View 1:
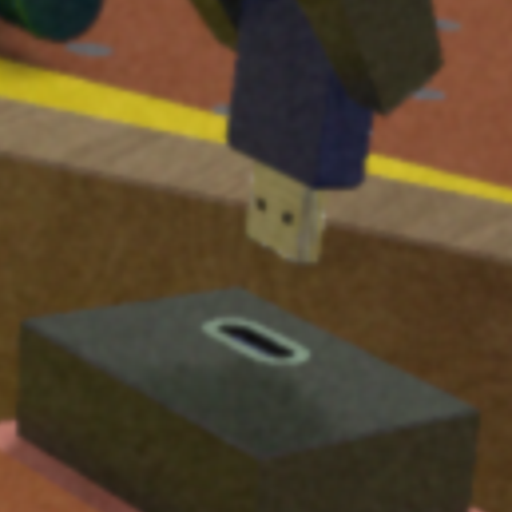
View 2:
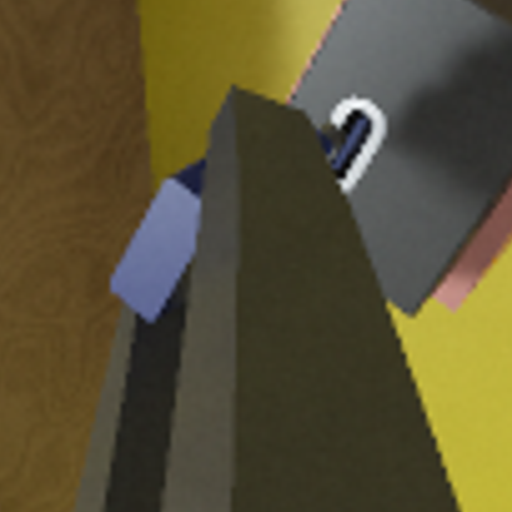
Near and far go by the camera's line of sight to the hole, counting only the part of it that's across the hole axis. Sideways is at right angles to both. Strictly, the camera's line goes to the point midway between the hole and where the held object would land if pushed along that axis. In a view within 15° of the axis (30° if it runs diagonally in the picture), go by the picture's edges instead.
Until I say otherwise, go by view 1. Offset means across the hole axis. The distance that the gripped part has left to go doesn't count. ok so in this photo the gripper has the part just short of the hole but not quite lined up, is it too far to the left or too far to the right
too far to the right
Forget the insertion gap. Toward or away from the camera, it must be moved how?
Away from the camera
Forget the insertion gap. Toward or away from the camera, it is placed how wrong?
Too much toward the camera
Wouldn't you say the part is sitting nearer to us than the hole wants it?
Yes
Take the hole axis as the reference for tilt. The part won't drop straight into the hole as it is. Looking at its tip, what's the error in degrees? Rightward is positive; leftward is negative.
-4°
